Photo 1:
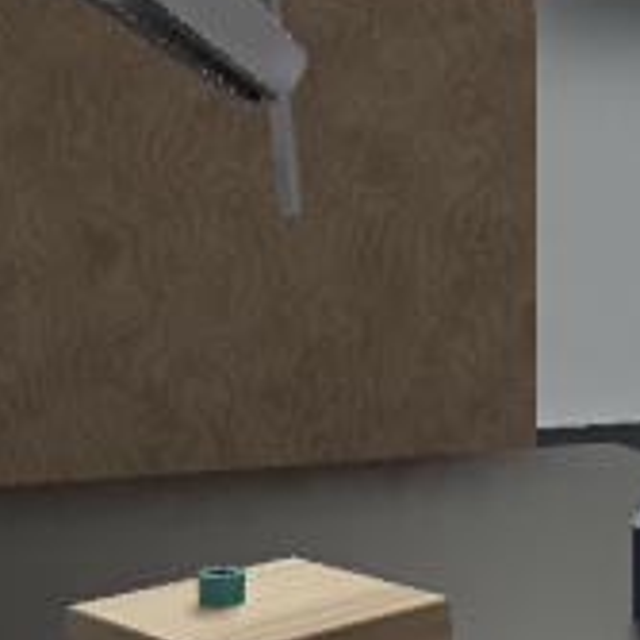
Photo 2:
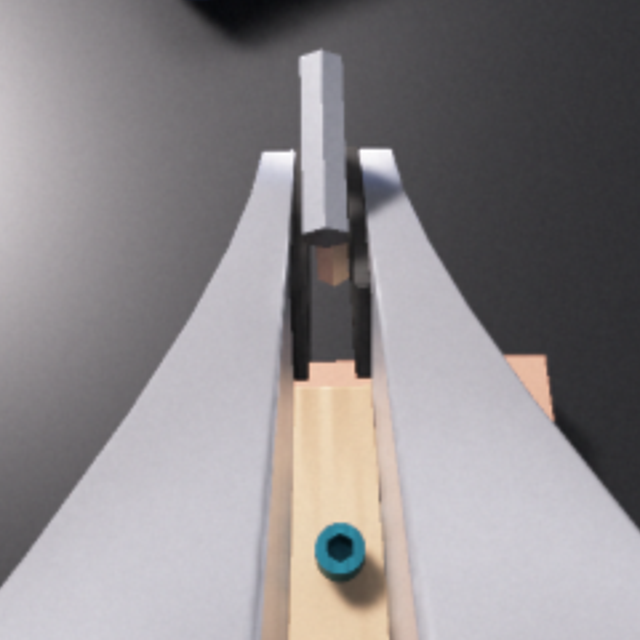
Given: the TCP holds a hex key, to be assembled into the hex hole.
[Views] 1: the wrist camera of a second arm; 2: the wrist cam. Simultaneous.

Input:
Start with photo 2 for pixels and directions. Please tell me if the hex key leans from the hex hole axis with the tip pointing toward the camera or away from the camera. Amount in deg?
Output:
away, 6 degrees

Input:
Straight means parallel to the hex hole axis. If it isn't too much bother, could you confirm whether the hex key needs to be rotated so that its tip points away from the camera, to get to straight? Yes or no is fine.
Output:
No

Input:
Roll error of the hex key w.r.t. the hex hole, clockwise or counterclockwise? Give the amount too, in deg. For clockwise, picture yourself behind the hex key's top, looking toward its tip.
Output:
0 degrees

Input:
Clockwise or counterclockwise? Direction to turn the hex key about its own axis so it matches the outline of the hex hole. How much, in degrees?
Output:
0 degrees

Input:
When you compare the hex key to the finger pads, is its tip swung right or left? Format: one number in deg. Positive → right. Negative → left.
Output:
1

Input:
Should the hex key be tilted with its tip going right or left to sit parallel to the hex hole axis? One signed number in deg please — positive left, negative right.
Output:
1

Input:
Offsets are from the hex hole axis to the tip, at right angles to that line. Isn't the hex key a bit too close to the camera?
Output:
No

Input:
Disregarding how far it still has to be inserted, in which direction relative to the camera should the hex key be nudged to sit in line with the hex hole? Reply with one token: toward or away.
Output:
toward
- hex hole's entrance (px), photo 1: (221, 572)
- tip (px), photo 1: (290, 214)
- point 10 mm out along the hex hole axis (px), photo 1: (220, 519)
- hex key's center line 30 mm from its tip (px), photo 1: (273, 55)
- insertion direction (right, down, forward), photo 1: [0.01, 1.00, 0.09]
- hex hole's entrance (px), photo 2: (340, 547)
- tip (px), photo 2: (333, 271)
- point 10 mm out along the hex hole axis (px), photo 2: (339, 530)
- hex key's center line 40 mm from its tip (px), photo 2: (324, 120)
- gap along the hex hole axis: 66.1 mm
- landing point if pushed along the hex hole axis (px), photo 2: (336, 446)
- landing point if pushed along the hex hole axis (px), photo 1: (295, 556)

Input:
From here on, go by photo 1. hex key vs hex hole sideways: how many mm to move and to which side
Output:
14.2 mm, left

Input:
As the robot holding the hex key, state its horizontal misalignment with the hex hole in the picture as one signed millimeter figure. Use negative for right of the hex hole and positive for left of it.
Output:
-14.2 mm

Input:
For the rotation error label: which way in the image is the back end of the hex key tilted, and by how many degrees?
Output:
Left, 5°

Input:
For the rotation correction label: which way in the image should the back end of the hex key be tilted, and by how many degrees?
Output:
Right, 5°
